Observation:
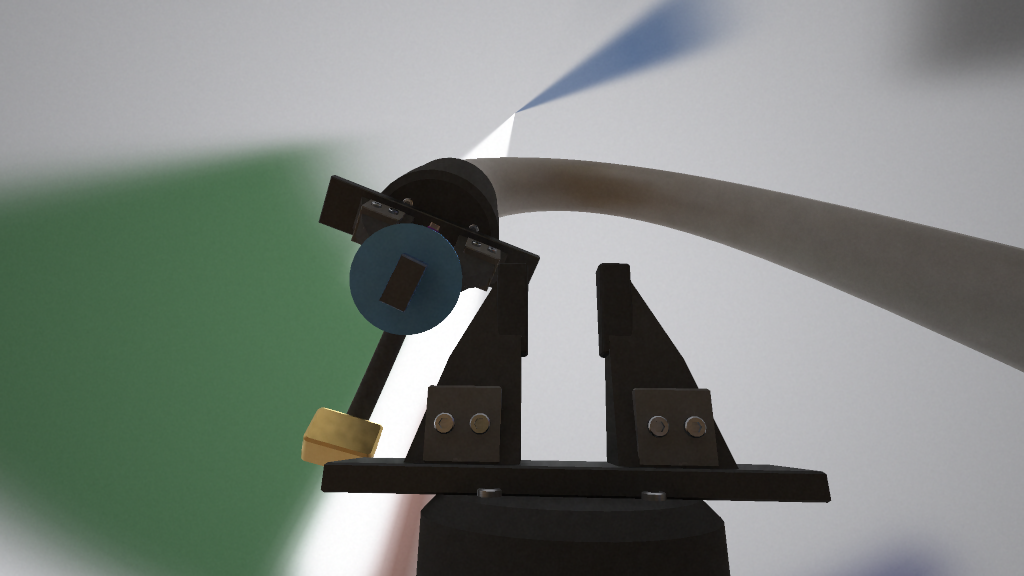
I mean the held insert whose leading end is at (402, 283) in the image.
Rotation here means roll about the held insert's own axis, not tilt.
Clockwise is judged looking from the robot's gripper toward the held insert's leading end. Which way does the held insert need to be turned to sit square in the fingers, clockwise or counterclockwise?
Clockwise

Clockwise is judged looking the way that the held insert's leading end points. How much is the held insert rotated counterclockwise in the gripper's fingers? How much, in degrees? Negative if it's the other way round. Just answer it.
5.4
